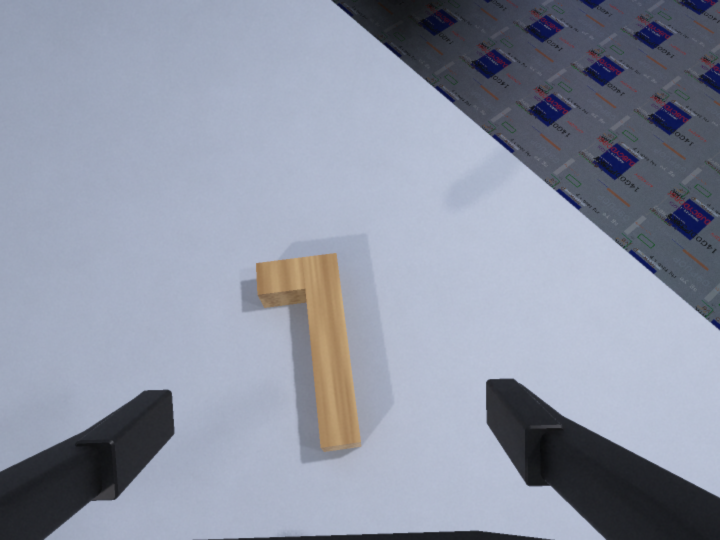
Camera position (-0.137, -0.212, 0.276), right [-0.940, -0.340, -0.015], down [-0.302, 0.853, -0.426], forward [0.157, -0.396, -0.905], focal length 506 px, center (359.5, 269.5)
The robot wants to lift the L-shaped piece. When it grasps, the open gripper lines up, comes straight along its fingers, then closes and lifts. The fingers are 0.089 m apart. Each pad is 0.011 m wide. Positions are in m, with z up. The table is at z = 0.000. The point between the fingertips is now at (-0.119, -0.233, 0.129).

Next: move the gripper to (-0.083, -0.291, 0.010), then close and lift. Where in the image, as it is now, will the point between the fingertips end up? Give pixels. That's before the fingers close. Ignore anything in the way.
(323, 323)

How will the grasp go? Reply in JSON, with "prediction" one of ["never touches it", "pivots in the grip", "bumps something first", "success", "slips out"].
{"prediction": "success"}

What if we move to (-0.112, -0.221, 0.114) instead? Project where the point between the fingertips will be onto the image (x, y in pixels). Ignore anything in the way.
(298, 447)

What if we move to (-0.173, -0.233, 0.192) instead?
(631, 455)

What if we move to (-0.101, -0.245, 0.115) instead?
(295, 361)

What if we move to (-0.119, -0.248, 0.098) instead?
(351, 381)

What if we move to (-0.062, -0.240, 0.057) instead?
(226, 376)

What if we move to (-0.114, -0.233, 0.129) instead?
(315, 402)

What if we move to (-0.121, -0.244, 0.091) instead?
(355, 397)

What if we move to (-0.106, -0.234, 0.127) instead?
(292, 388)
